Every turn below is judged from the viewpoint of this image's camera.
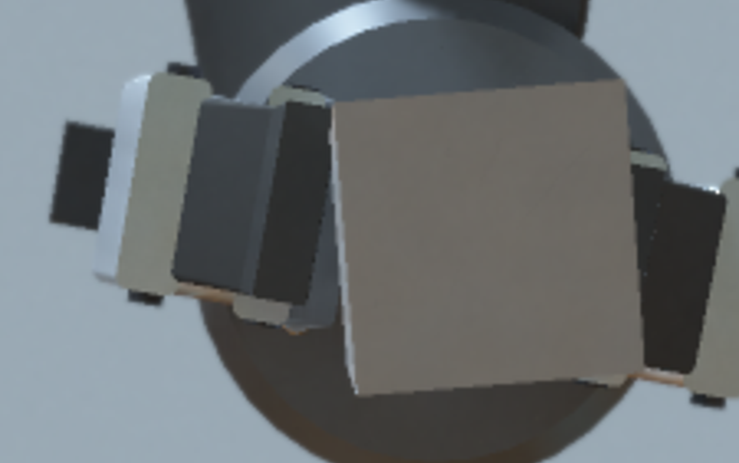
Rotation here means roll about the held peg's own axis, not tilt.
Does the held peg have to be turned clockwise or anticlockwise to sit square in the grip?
Clockwise
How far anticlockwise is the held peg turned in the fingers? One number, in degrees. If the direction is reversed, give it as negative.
15
